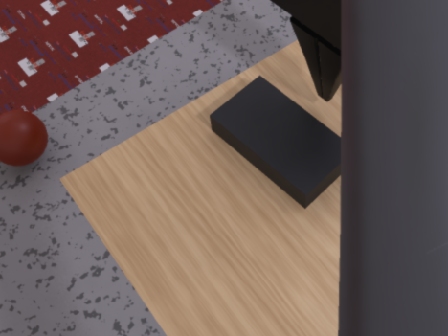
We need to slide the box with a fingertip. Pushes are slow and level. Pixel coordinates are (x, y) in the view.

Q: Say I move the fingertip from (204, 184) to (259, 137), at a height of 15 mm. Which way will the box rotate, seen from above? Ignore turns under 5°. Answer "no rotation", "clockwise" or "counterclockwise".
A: clockwise
